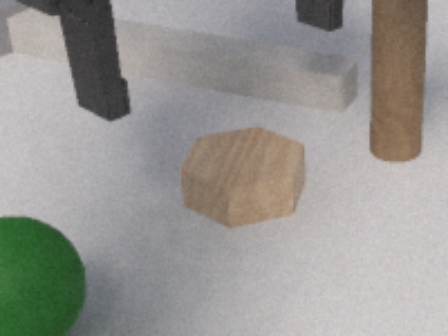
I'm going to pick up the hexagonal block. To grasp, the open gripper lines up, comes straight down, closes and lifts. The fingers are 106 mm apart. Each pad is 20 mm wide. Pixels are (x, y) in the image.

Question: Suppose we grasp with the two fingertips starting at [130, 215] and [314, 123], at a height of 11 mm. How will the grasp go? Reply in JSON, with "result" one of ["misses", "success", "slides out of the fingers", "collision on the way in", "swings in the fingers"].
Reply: {"result": "success"}
